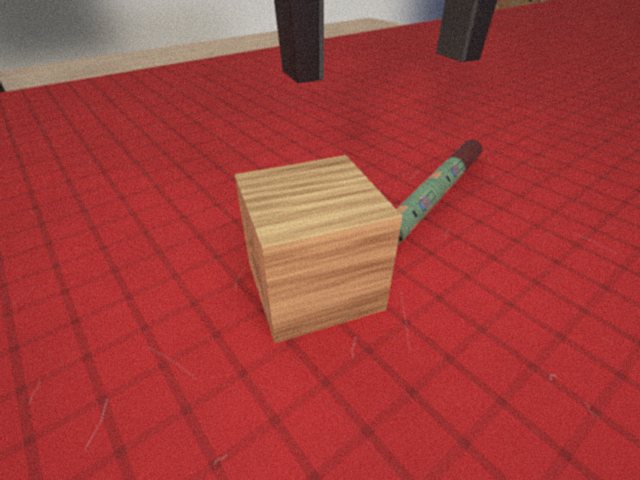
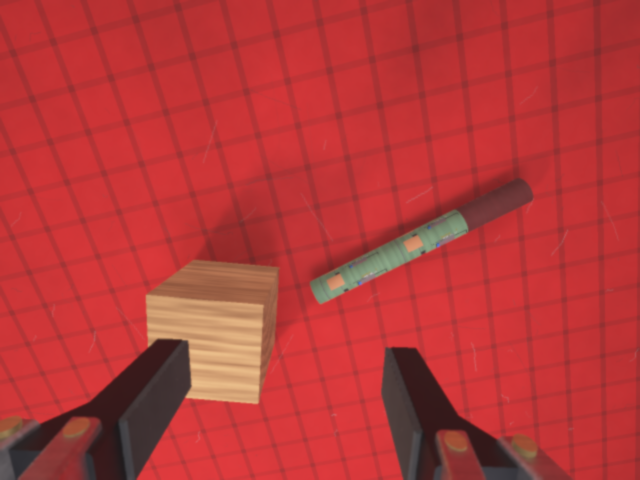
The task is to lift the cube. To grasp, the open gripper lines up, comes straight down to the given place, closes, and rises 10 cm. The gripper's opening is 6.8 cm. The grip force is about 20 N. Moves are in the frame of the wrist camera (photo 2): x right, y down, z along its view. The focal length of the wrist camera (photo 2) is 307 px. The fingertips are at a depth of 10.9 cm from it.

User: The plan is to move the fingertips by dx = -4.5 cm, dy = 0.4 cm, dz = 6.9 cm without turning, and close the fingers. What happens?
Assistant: It's held firmly, and lifts cleanly.

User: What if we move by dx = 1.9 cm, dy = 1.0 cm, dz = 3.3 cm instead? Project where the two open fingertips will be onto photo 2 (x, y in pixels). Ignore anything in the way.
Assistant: (262, 356) and (409, 361)

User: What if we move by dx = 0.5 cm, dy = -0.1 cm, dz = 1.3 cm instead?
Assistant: (216, 346) and (387, 352)
